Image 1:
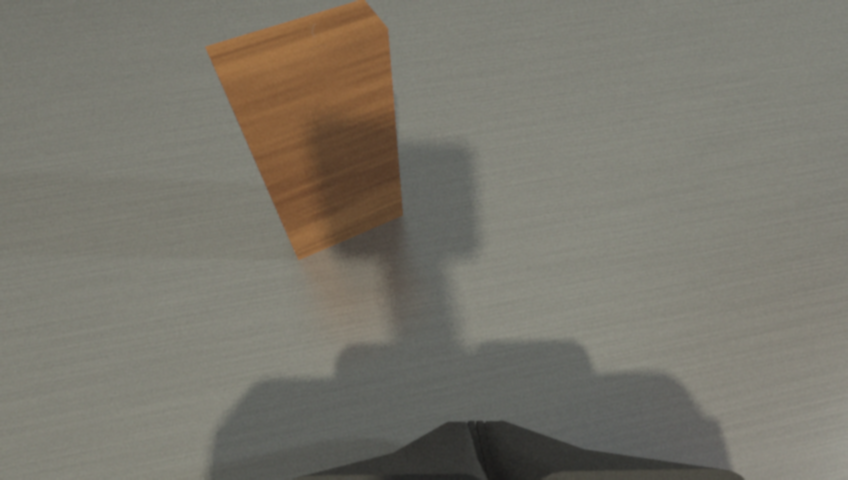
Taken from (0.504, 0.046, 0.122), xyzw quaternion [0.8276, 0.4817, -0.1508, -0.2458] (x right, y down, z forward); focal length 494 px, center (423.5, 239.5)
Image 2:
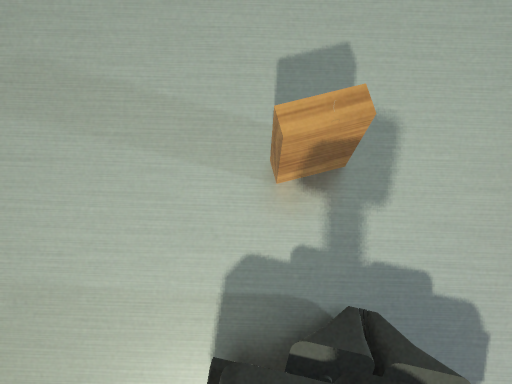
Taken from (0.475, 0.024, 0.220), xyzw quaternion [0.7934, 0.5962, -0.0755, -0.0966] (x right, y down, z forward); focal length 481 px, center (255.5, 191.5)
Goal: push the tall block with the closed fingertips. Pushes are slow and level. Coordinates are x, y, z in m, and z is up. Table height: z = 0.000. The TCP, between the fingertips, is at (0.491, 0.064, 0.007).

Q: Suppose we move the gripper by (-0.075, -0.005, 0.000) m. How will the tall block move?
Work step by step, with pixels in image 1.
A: The push goes from (475, 454) to (320, 219).
In image 1, it goes mostly up.
The center of mass is at (326, 149). Projected to the push's height, it's at (340, 208).
The push's line passes left of the center of mass.
Pushing up, left of the center of mass, turns it clockwise.
Answer: It slides, and turns clockwise by about 30° (seen from above).
